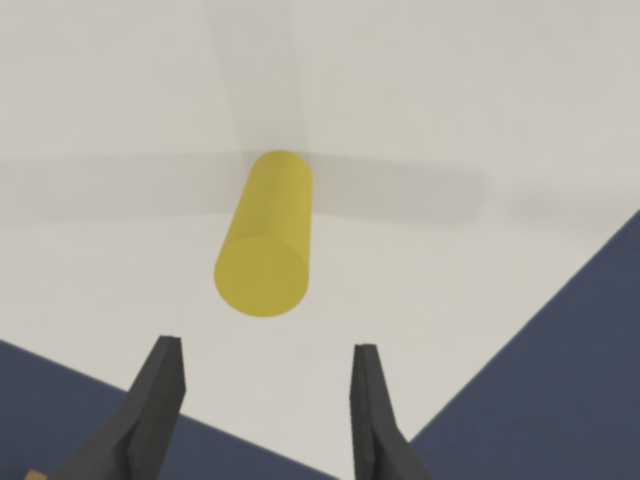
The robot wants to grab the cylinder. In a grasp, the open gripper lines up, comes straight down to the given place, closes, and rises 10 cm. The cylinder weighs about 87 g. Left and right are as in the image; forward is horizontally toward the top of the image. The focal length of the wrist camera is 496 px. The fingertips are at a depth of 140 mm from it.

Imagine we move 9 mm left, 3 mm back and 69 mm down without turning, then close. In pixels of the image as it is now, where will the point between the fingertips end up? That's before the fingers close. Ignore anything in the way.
(261, 255)

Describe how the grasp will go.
It's held firmly, and lifts cleanly.

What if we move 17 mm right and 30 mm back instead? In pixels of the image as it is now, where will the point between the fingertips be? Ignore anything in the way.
(328, 443)

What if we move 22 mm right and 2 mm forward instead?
(347, 361)
